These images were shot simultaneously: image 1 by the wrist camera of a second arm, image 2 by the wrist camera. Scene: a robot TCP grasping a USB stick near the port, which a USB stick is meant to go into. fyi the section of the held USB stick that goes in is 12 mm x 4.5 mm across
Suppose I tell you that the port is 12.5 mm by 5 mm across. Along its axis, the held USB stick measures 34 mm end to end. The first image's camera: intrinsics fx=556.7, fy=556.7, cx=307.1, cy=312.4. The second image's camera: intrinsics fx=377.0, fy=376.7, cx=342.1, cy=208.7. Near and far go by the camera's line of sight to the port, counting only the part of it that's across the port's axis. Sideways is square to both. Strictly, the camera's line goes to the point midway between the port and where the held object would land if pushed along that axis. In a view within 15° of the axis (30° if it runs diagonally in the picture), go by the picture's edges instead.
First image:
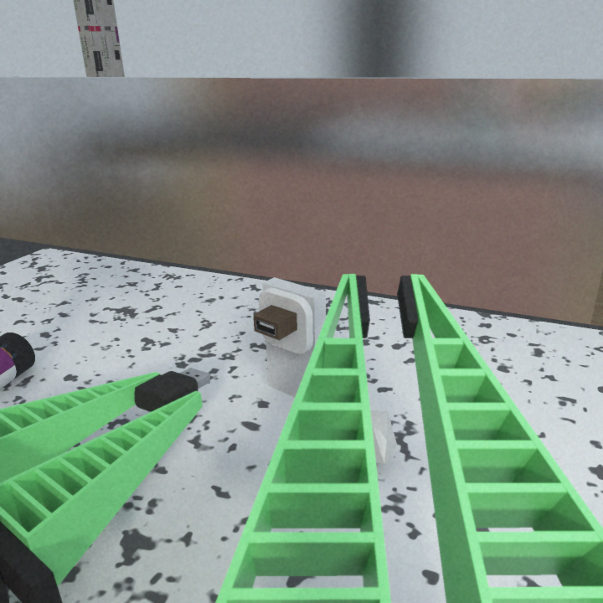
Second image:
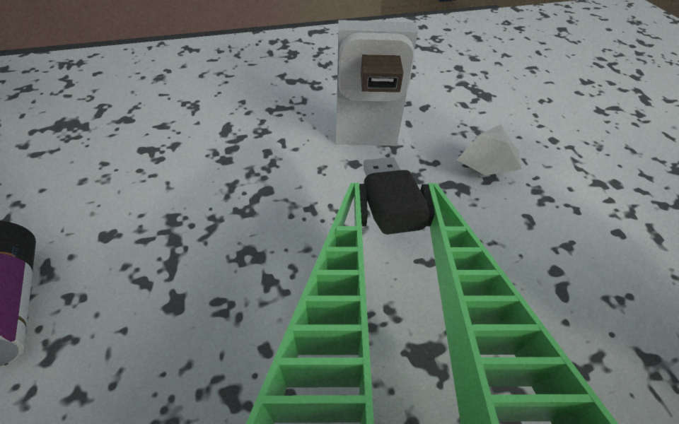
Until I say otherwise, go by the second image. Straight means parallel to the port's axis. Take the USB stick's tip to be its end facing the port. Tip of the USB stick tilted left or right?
Left

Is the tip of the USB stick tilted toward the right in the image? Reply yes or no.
no

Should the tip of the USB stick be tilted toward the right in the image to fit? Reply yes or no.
yes

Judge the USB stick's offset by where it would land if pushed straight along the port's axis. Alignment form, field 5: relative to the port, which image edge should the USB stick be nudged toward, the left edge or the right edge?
Right edge

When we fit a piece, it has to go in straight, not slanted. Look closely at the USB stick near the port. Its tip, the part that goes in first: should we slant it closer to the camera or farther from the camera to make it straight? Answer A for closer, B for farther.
A

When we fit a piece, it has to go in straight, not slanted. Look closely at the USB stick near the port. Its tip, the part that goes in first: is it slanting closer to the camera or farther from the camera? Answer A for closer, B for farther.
B

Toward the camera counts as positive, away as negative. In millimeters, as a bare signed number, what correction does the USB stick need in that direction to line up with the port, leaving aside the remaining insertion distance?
8

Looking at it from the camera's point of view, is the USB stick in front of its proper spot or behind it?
behind

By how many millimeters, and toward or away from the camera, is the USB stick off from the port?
8 mm away from the camera.
